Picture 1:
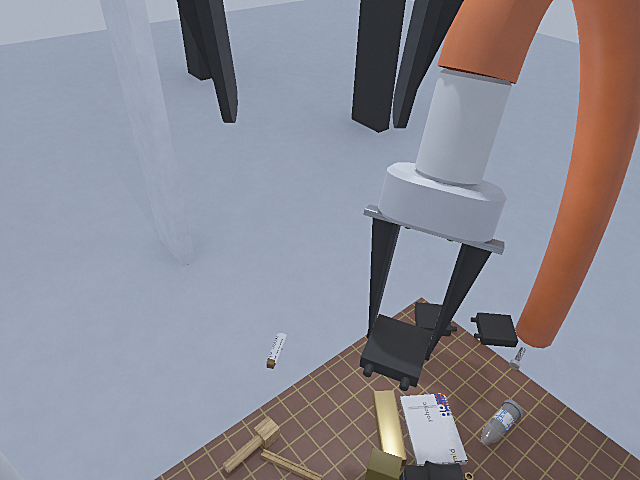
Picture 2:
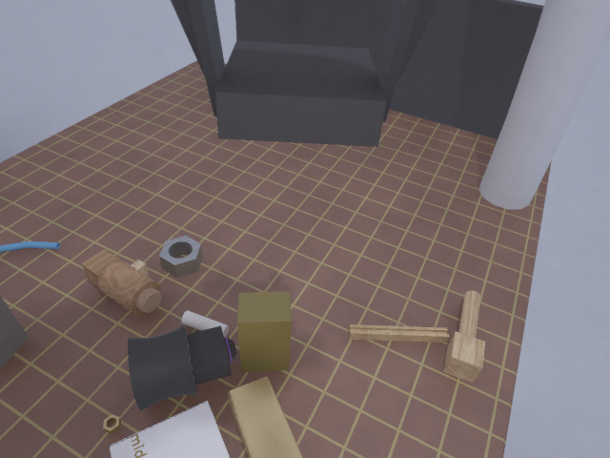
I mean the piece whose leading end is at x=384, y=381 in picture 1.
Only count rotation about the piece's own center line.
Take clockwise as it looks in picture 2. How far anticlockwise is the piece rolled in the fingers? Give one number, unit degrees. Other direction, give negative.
-1
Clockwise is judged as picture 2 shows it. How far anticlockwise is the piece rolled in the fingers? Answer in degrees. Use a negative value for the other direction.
-1
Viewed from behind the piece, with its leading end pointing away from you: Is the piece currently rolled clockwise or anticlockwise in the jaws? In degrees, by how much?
1 degree clockwise
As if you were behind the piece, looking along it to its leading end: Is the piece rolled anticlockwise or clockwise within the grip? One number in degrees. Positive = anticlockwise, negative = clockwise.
-1
